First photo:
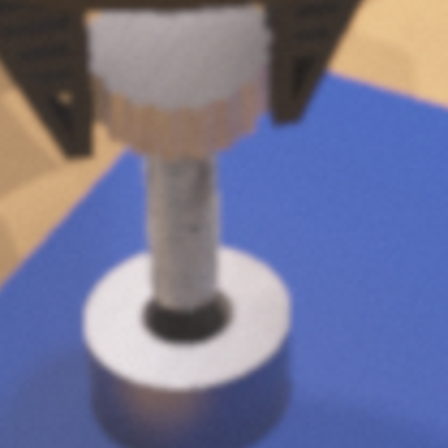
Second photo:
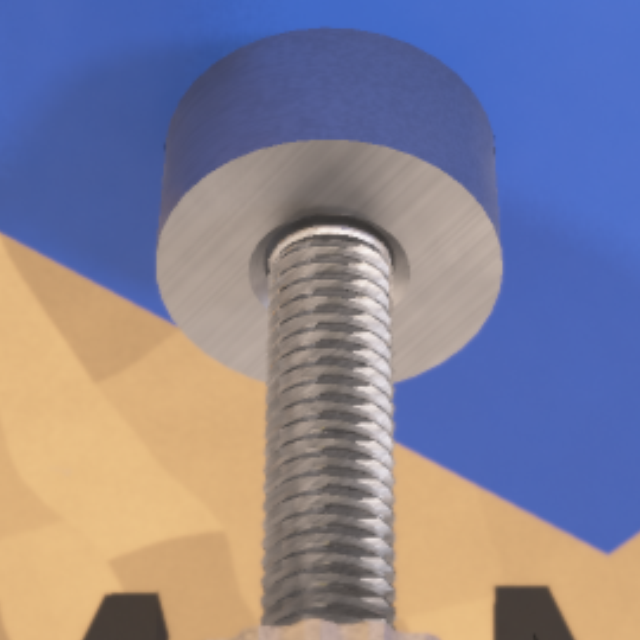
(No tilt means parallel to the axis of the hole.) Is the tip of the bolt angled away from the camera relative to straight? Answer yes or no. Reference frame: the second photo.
no

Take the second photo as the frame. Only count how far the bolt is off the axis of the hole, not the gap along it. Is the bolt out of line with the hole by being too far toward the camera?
Yes
